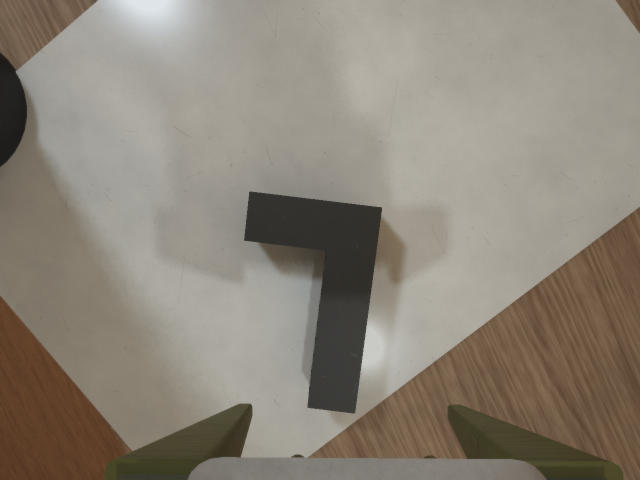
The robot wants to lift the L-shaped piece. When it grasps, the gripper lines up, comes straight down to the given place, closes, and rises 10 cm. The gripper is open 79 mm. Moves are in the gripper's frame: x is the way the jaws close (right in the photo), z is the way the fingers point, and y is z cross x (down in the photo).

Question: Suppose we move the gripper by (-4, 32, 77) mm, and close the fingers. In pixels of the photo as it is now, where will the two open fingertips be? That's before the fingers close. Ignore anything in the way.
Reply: (269, 397) and (398, 398)

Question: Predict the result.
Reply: It's held firmly, and lifts cleanly.

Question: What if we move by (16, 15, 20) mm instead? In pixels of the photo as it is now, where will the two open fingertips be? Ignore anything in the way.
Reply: (296, 420) and (468, 421)

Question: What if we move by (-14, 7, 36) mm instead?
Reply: (238, 388) and (396, 388)

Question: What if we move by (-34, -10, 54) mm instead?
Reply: (208, 342) and (353, 342)

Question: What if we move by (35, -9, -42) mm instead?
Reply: (345, 453) and (615, 455)

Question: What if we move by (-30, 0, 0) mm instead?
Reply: (178, 410) and (372, 411)
